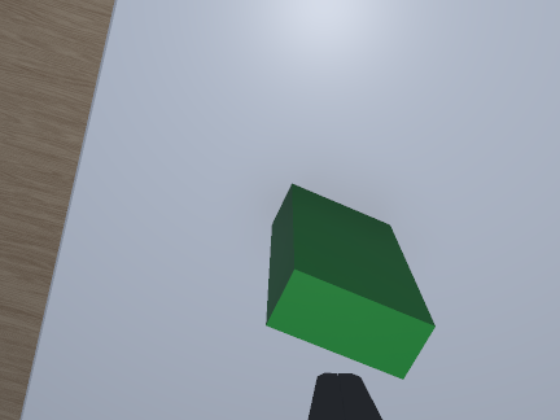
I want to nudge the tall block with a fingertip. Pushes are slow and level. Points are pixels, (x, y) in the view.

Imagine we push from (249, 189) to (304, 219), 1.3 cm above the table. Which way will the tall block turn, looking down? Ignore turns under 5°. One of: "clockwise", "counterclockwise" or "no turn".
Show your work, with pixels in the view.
In the view, it goes mostly right.
The center of mass is at (339, 266). Projected to the push's height, it's at (332, 234).
The push's line passes through the center of mass.
Pushing right, through the center of mass, slides it with almost no turn.
Answer: no turn
